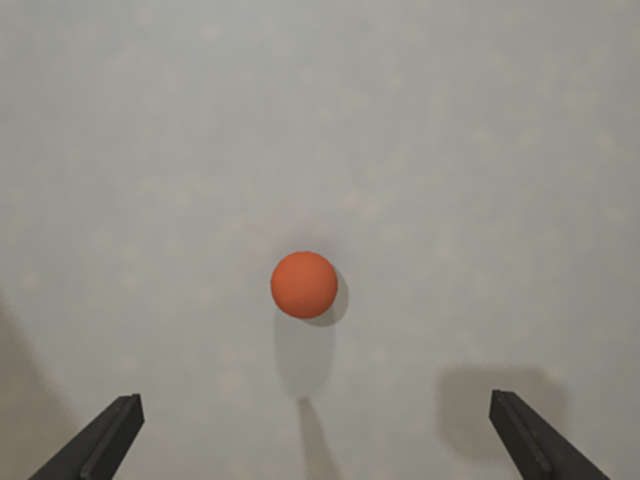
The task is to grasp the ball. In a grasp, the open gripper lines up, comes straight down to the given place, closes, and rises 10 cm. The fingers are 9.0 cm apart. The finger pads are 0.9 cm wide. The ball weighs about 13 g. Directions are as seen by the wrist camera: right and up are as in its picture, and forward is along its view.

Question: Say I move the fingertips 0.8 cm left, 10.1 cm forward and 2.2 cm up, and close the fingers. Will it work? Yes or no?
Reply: Yes
